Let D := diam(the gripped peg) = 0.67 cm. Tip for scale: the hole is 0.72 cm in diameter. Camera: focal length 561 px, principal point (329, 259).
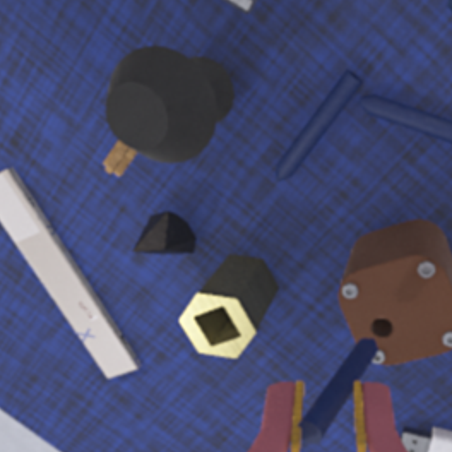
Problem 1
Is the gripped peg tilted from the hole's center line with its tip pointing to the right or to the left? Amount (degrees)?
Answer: right, 15°

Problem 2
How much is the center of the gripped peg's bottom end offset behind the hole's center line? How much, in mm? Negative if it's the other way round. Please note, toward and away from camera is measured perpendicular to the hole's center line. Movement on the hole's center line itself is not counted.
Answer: -2.3

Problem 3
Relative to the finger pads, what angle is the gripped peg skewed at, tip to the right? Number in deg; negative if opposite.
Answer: 24

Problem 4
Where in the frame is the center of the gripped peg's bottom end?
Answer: (372, 340)

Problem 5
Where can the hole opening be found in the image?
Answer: (382, 328)

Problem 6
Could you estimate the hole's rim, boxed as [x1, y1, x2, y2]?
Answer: [370, 318, 393, 337]

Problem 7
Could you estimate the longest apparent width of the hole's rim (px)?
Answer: 22 px

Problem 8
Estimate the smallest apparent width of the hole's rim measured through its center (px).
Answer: 19 px

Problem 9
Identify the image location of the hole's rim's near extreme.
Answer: (383, 319)

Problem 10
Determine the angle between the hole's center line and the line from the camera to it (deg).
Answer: 32°

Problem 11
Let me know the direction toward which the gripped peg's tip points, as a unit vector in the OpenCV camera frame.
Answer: [0.41, -0.38, 0.83]

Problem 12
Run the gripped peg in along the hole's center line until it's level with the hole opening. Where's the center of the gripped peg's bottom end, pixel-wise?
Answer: (375, 321)

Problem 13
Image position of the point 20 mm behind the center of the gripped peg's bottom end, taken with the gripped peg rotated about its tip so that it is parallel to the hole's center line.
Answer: (365, 380)

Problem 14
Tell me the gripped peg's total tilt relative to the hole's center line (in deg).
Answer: 15°
